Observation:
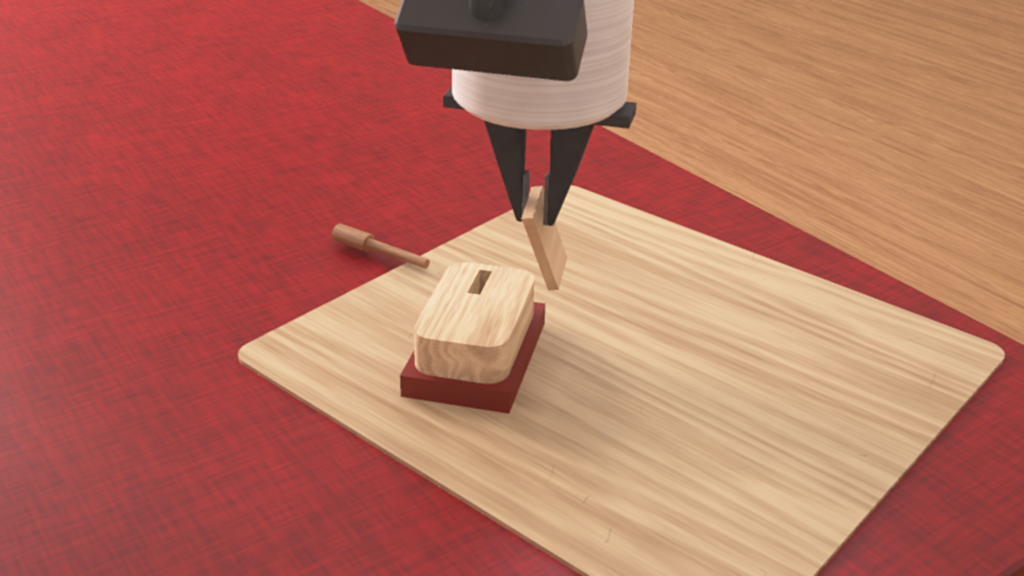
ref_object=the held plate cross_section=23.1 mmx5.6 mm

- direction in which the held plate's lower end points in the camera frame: [0.28, 0.70, 0.66]
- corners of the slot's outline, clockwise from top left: [479, 269], [492, 271], [480, 294], [466, 293]
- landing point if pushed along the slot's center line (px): [557, 280]
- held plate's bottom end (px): [557, 274]
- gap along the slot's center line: 3.8 mm

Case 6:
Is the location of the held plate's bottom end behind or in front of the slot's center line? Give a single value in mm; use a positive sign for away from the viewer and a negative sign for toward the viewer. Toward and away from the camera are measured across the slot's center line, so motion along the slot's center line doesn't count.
2.8

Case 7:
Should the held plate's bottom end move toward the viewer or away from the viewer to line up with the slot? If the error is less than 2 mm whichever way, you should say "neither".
toward

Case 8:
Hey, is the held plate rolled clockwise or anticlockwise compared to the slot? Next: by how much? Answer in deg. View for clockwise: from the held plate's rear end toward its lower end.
clockwise, 2°
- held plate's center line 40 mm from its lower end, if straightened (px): [561, 202]
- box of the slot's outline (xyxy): [466, 269, 492, 294]

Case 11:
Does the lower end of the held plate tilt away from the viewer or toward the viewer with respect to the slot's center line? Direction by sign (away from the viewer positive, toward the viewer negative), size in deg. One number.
13

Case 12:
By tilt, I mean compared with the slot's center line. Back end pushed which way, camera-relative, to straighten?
Away from the camera.

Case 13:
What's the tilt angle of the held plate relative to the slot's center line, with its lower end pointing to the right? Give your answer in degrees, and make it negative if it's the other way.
17
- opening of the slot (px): [479, 281]

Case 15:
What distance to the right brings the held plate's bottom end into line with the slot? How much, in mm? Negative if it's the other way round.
-39.1
